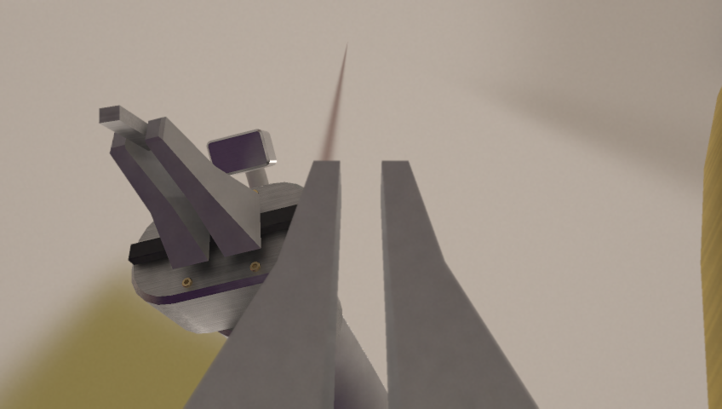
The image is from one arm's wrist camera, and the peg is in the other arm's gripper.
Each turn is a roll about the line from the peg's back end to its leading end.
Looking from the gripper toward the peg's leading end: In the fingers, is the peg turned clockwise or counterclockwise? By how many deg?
counterclockwise, 6.4°
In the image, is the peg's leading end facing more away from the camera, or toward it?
toward
